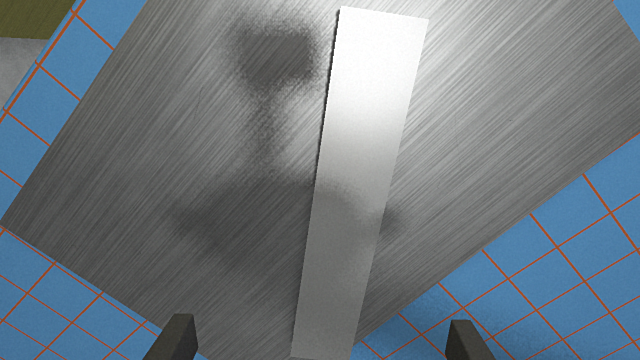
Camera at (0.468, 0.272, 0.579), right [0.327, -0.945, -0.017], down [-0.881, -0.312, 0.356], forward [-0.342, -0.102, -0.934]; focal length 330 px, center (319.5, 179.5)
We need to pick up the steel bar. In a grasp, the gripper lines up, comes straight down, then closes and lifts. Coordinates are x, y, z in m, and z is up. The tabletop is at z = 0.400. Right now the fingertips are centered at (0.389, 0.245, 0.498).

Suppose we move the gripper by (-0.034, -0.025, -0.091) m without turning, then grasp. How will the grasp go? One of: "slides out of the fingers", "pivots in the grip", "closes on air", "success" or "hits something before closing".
pivots in the grip

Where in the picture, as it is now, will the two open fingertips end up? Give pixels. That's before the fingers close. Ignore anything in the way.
(279, 267) and (408, 270)

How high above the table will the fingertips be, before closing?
0.007 m

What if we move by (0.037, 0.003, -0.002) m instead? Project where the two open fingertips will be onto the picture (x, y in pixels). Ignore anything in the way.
(212, 229) and (495, 234)

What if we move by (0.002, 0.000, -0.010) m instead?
(207, 305) and (439, 310)

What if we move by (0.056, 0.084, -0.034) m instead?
(18, 63) and (259, 66)

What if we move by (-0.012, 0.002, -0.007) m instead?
(192, 340) and (420, 345)

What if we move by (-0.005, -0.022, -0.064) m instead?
(282, 252) and (438, 255)

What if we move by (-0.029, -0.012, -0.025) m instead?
(231, 341) and (420, 346)
